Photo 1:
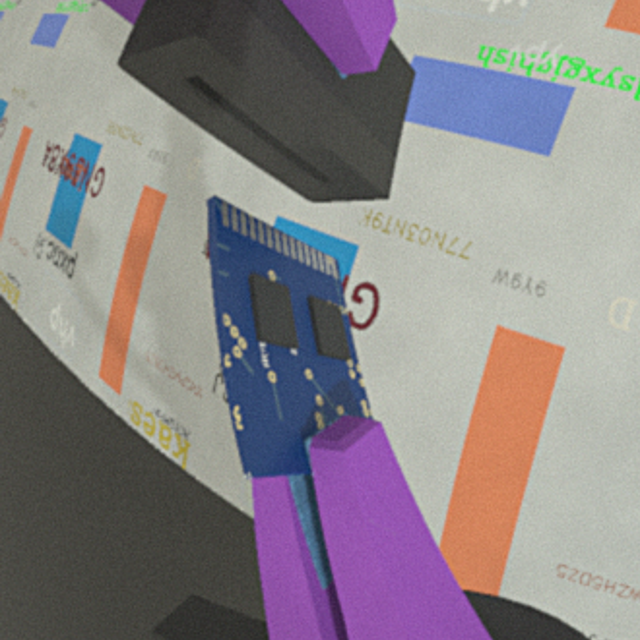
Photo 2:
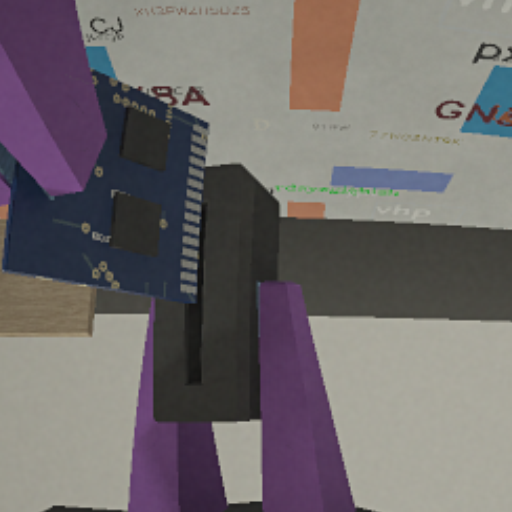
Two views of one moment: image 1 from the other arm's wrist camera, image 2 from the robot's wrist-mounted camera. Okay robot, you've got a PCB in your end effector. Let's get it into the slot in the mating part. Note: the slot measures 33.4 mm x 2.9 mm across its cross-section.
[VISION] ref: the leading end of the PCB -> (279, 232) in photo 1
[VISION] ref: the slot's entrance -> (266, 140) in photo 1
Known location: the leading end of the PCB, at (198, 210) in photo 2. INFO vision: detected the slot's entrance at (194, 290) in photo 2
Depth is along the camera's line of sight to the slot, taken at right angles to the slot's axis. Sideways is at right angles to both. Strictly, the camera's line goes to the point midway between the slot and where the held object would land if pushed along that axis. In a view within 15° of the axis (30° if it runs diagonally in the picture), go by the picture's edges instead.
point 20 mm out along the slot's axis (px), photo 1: (235, 284)
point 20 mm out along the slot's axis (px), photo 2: (141, 269)
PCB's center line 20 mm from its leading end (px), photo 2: (107, 180)
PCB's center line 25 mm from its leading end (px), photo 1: (306, 394)
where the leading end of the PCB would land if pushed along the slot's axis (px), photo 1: (291, 176)
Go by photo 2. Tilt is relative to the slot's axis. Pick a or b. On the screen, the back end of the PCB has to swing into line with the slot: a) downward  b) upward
b
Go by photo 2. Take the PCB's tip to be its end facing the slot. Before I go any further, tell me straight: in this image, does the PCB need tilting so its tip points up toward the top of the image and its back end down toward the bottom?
No
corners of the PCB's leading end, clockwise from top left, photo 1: (206, 198), (214, 193), (337, 259), (330, 262)
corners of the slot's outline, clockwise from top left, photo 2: (192, 203), (206, 201), (200, 382), (186, 382)
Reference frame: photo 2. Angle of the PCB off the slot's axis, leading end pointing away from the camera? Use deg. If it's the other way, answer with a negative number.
-19
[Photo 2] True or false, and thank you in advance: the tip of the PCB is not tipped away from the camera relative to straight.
True
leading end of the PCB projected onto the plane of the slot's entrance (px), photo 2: (219, 224)
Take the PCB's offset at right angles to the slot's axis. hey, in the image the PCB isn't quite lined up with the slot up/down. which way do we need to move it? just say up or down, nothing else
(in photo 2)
down
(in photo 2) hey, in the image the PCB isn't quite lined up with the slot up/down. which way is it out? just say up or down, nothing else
up
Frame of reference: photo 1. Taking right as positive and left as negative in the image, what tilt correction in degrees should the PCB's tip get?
16°
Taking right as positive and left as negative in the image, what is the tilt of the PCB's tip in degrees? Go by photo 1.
-16°
